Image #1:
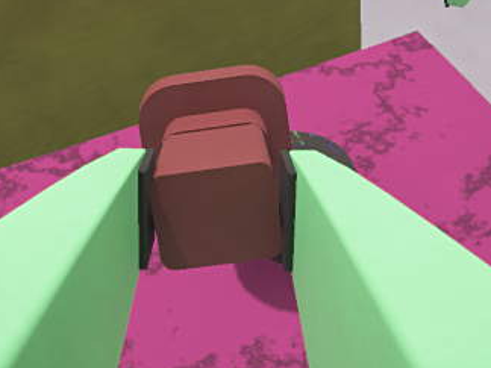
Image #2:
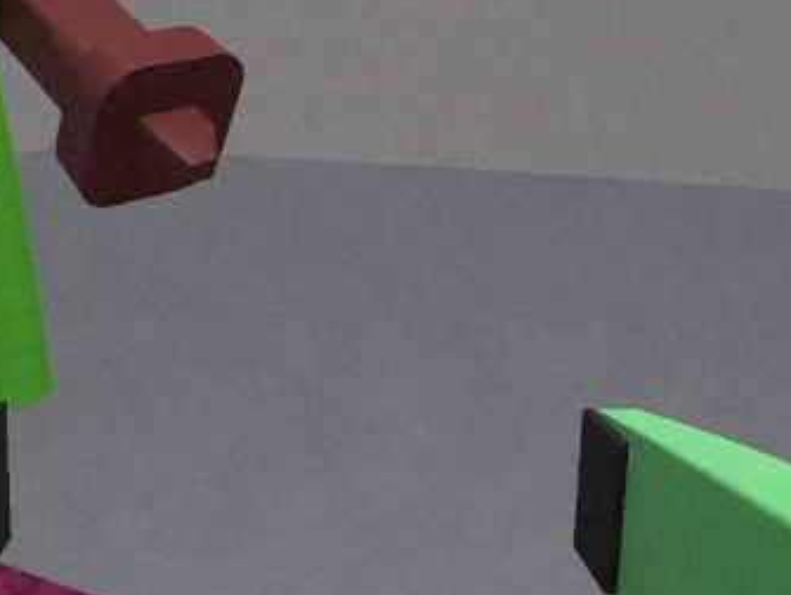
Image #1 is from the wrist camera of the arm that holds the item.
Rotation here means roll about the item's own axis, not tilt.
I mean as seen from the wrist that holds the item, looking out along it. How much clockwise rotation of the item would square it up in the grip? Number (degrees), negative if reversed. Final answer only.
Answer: 8.9
